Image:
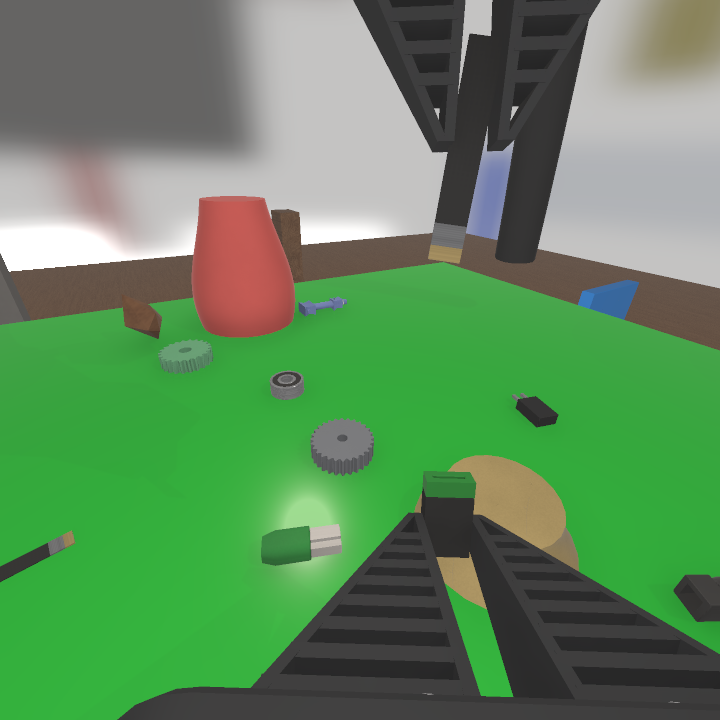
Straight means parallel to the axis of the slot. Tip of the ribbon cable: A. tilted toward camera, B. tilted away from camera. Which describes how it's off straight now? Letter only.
B

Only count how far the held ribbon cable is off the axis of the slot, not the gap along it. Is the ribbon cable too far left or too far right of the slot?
left

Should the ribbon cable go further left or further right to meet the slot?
right

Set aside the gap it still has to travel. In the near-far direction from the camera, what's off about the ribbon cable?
It's too far from the camera.

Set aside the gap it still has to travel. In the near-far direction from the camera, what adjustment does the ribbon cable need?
Move it nearer the camera.

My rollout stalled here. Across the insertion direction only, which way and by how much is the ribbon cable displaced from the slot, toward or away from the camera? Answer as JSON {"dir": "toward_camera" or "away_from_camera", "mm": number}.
{"dir": "away_from_camera", "mm": 5.7}

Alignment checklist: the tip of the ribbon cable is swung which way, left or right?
left
